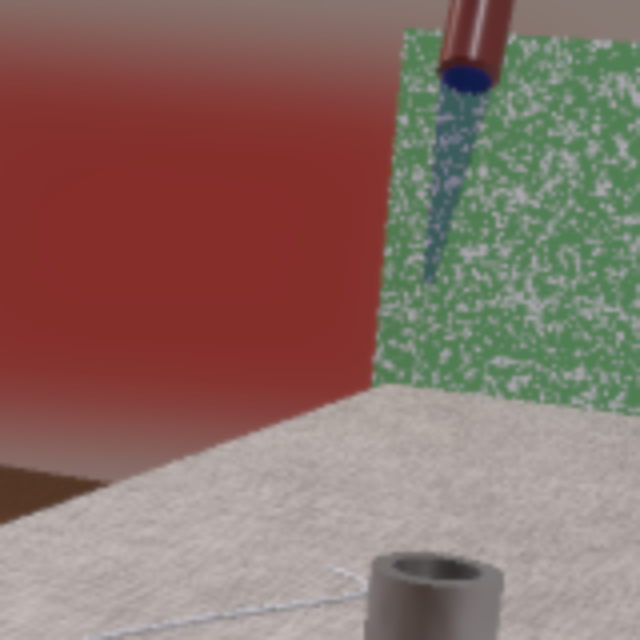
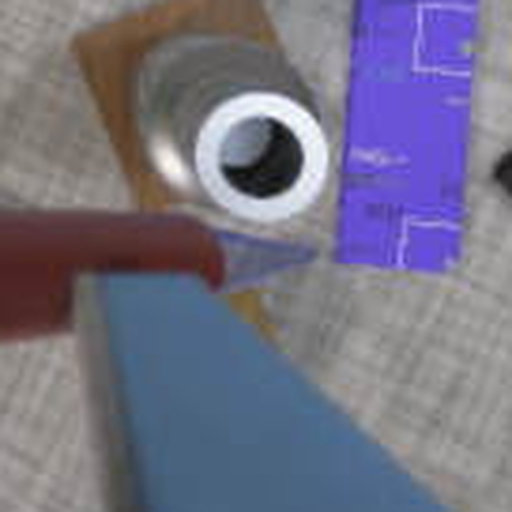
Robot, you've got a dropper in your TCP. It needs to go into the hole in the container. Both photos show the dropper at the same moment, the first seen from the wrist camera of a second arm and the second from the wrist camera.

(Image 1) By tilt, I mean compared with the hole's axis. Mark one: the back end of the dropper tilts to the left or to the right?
right
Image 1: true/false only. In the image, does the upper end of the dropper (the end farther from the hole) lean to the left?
false
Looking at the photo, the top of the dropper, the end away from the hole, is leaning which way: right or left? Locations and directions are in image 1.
right
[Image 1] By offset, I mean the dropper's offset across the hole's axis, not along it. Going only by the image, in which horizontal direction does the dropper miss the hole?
Leftward
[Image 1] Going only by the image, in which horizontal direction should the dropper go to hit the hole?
Rightward
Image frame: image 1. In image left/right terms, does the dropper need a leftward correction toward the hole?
No
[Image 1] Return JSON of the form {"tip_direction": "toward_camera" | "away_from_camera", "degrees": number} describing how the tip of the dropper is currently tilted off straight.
{"tip_direction": "toward_camera", "degrees": 31}
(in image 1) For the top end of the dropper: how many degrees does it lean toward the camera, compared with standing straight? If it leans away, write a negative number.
-31°
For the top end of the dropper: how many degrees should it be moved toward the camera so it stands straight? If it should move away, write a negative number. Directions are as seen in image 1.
+31°
